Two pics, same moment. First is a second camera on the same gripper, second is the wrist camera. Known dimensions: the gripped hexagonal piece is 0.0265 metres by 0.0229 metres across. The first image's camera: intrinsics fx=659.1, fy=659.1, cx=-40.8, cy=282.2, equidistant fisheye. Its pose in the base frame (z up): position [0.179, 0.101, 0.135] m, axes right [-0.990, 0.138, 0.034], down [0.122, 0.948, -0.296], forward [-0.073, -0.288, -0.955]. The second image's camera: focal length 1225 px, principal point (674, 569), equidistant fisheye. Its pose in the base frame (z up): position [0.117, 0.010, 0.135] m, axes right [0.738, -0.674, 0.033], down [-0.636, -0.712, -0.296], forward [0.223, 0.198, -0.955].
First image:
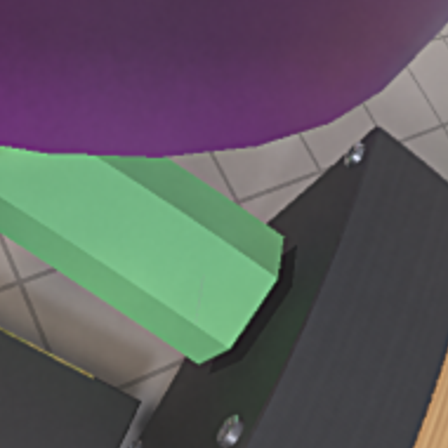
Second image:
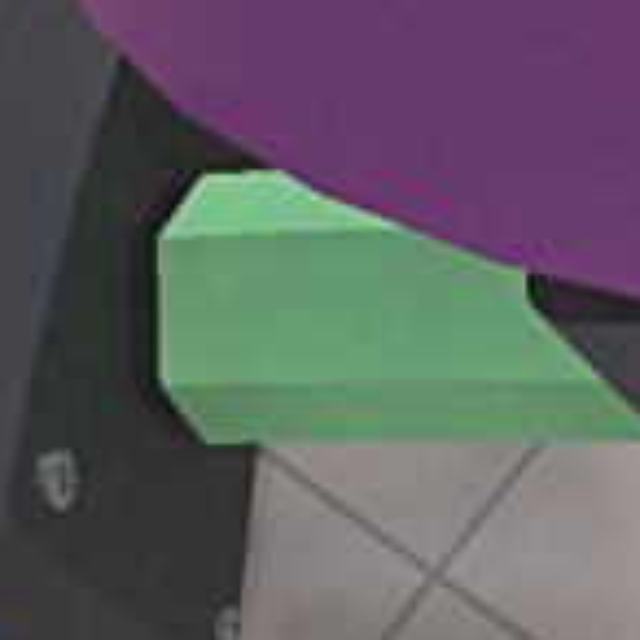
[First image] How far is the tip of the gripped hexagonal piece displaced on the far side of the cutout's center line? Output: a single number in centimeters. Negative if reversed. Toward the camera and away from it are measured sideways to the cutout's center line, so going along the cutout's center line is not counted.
-0.01
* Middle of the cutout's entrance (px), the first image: (253, 310)
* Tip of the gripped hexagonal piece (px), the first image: (241, 301)
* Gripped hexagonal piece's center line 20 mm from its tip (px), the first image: (146, 236)
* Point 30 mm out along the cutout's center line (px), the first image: (110, 213)
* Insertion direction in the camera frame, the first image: [0.82, 0.55, -0.14]
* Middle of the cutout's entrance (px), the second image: (177, 310)
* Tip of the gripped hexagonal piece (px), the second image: (203, 309)
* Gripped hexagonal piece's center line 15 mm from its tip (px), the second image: (350, 304)
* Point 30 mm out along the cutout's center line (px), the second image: (477, 303)
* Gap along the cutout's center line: 0.28 cm
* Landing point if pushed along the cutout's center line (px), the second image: (177, 310)
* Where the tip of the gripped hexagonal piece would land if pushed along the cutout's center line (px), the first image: (254, 310)
